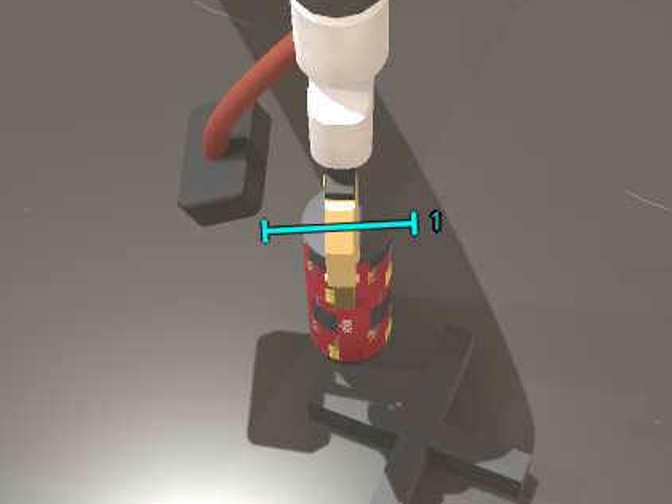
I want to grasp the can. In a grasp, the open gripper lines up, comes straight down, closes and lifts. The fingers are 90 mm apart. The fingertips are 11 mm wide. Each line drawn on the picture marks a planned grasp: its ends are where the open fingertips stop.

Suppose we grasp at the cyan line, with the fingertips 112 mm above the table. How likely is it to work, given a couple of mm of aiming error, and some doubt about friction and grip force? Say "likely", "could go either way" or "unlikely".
likely
